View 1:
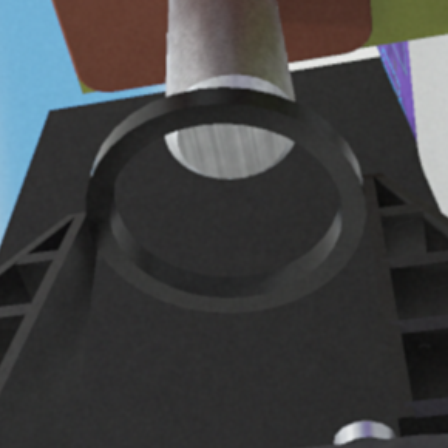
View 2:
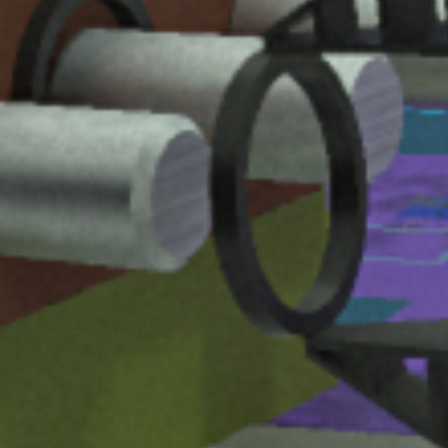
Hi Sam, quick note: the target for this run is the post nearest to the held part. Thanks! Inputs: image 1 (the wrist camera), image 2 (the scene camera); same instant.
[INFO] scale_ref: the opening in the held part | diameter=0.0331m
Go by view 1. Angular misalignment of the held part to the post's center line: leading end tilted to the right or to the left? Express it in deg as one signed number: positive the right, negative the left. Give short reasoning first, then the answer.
Leading end at [227, 196]
10 mm back along its center line: [224, 248]
If it were straight, that would be at [230, 249]
The difference has a component of 6.3 px to the left
At about 7.4 px/mm, that's 6.3 / 7.4 = 0.9 mm
Its rear end leans asin(0.9 / 10) = 5° that way, so its leading end points to the right
Final answer: 5
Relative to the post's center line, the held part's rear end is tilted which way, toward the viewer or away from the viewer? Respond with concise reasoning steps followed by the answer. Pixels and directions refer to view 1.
If it were straight, the held part would be seen about 45° from end-on
It's seen about 43° from end-on
Its rear end leans 45 - 43 = 2° toward the viewer, so its leading end points away from the viewer
Final answer: Toward
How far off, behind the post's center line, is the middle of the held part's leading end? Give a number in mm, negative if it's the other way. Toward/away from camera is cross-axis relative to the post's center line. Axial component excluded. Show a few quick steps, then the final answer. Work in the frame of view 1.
View 1: leading end at [227, 196], post at [232, 137]
View 2: leading end at [276, 191], post at [184, 194]
Let g be the gap along the axis, d the offset away from view 1's camera, and s the offset to the right in view 1
s ≈ -1.4 mm
In view 1 it looks 8.6 mm out along the axis: 0.65 g + 0.76 d + 0.01 s = 8.6
In view 2 it looks 12.4 mm out along the axis: 0.86 g - 0.5 d + 0.07 s = 12.4
Solving: g = 14.1 mm, d = -0.7 mm
Final answer: -0.7
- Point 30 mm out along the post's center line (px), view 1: [243, 288]
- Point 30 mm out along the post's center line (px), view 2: [377, 210]
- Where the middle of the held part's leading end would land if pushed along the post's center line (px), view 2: [187, 183]
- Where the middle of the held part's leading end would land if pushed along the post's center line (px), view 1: [223, 134]
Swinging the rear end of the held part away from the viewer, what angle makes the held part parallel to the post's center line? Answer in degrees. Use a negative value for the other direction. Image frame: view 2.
-2
